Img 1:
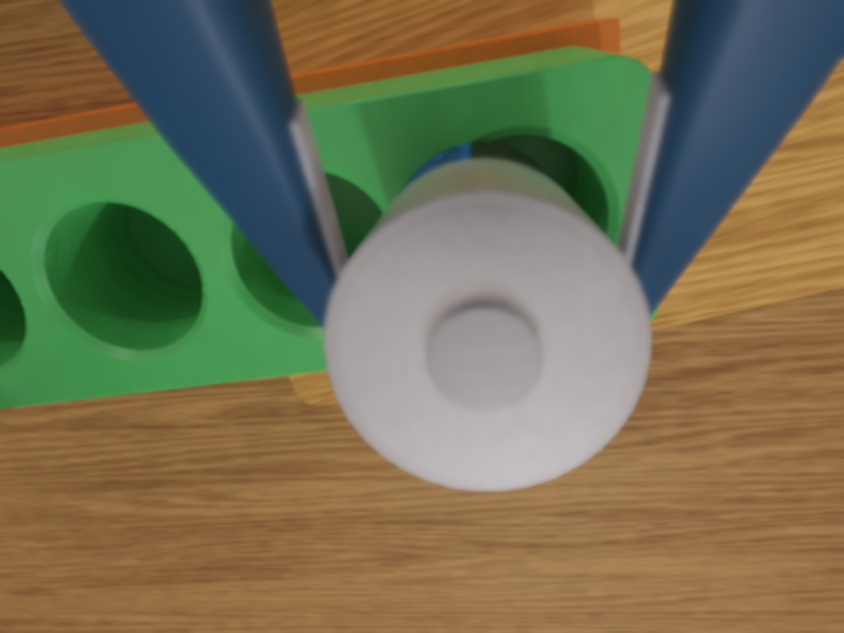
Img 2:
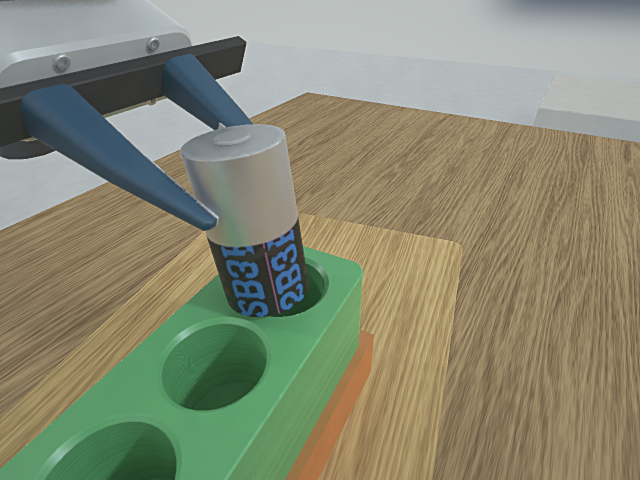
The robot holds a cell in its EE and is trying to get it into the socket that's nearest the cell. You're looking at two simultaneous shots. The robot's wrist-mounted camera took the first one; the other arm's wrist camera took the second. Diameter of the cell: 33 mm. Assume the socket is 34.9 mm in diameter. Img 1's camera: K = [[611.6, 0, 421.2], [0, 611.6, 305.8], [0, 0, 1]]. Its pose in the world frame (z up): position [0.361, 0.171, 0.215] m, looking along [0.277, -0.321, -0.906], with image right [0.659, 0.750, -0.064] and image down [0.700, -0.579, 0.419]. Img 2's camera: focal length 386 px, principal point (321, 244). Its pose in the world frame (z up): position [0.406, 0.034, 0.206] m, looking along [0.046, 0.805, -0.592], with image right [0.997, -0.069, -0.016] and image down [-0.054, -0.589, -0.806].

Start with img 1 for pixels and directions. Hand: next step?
Tilt the cell's back end 6° farther from the camera, pivoting on its tip. Move the cell 8.1 mm right and 2.0 mm farther from the camera. Then slide it straight in.
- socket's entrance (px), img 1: (520, 226)
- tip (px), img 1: (478, 228)
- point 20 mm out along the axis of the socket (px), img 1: (530, 261)
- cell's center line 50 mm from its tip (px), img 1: (482, 317)
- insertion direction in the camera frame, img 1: [0.06, -0.42, 0.91]
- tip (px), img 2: (268, 288)
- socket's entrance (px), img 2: (282, 282)
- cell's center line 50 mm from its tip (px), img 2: (240, 172)
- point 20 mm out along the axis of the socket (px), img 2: (278, 244)
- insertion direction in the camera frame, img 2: [0.02, 0.81, 0.59]
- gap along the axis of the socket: 2.8 mm
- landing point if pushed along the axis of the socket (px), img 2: (268, 293)
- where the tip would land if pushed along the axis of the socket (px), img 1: (478, 224)
